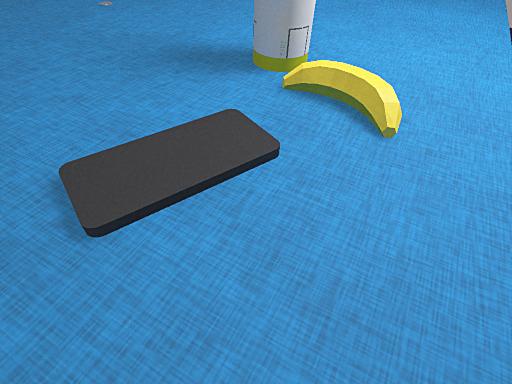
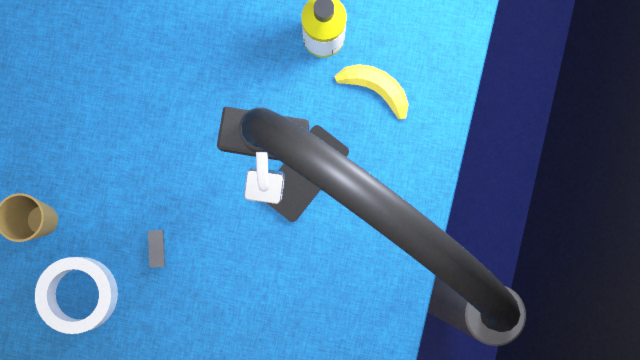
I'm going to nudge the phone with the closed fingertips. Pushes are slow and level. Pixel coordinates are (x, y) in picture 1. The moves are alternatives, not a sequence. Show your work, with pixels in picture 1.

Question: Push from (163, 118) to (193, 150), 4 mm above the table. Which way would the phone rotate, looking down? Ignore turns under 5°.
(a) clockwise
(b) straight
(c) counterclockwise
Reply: Center of mass: (177, 160)
Looking along the push, its line passes 14 mm left of the center of mass.
Pushing on the left turns it clockwise.
Answer: a

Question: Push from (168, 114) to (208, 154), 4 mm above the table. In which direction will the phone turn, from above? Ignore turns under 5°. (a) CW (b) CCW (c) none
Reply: Center of mass: (177, 160)
Looking along the push, its line passes 21 mm left of the center of mass.
Pushing on the left turns it clockwise.
Answer: a

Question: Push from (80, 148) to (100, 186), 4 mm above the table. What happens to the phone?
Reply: Center of mass: (177, 160)
Looking along the push, its line passes 52 mm right of the center of mass.
Pushing on the right turns it counterclockwise.
Answer: It slides, and turns counterclockwise by about 20° (seen from above).

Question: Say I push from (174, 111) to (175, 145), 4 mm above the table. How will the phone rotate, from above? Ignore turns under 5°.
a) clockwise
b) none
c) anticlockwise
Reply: Center of mass: (177, 160)
Looking along the push, its line passes 1 mm right of the center of mass.
That leaves almost no lever to turn it.
Answer: b

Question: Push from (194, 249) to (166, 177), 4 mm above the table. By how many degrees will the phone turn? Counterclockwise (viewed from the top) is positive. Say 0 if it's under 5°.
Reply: Center of mass: (177, 160)
Looking along the push, its line passes 11 mm left of the center of mass.
Pushing on the left turns it clockwise.
Answer: -10
